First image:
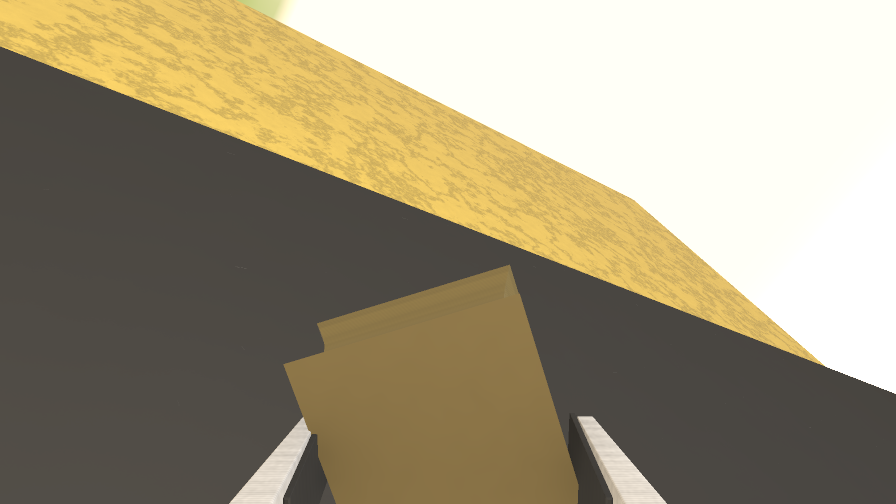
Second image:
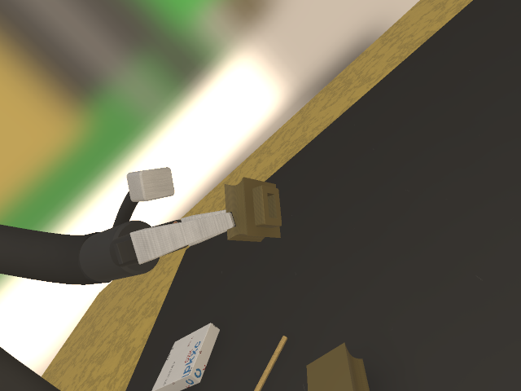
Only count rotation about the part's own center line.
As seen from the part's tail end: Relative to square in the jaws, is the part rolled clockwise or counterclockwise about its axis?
counterclockwise
